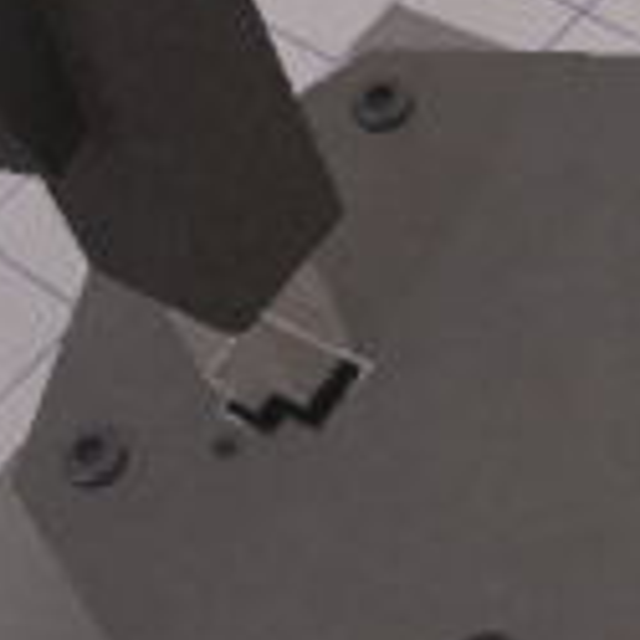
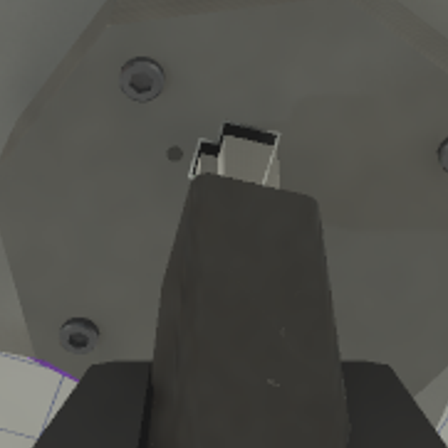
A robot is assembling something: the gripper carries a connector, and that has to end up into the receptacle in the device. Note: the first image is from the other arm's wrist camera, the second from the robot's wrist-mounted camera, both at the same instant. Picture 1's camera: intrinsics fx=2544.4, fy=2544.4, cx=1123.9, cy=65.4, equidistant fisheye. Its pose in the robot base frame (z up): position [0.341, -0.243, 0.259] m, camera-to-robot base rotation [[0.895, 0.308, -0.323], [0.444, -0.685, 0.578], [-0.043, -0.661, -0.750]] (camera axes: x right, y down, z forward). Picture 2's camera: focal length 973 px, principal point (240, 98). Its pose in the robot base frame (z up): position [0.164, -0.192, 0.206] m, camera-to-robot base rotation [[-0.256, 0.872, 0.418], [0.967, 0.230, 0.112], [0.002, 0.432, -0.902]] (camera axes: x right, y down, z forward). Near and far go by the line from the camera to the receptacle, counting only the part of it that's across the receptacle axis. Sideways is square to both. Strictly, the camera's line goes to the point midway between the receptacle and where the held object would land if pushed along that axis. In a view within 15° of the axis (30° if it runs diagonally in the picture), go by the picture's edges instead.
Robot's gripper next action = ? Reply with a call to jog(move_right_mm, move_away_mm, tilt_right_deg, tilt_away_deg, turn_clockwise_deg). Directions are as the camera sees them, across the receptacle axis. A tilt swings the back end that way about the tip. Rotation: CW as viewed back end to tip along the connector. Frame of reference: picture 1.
jog(0.0, 0.0, 0, 0, 0)
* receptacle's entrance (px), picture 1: (286, 371)
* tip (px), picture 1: (275, 351)
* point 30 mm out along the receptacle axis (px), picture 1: (167, 134)
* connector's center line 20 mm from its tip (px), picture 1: (195, 196)
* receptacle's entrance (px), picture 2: (239, 168)
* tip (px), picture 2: (238, 179)
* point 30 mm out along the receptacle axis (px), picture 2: (239, 316)
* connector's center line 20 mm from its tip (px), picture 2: (238, 272)
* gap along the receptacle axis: 2.9 mm
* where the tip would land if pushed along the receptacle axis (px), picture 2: (238, 167)
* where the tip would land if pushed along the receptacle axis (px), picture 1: (285, 371)
